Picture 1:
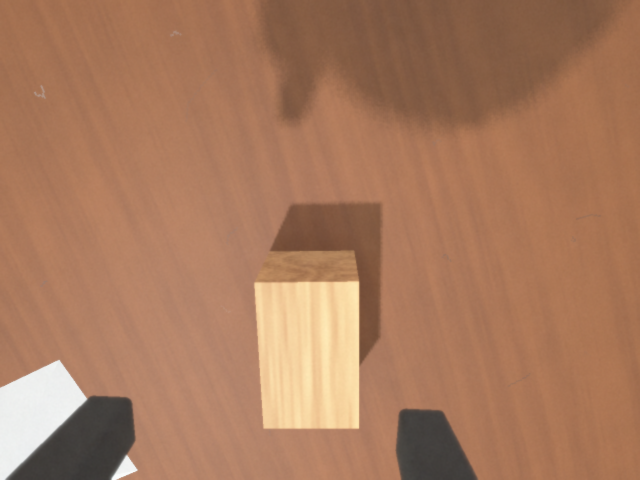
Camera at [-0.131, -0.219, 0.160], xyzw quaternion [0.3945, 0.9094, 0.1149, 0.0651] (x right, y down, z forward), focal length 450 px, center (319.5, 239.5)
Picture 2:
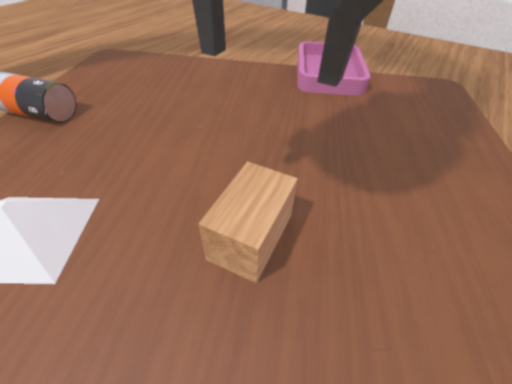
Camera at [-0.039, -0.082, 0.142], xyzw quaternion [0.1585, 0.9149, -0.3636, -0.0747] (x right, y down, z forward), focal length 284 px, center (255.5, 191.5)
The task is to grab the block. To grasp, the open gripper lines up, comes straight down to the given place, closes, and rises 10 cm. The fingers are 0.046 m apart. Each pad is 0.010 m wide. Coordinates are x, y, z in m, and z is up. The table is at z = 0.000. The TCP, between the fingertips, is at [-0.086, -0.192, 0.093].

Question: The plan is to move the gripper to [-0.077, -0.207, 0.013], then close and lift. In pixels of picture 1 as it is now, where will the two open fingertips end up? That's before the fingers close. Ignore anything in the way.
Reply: [183, 259] and [316, 264]

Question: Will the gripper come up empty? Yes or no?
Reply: Yes
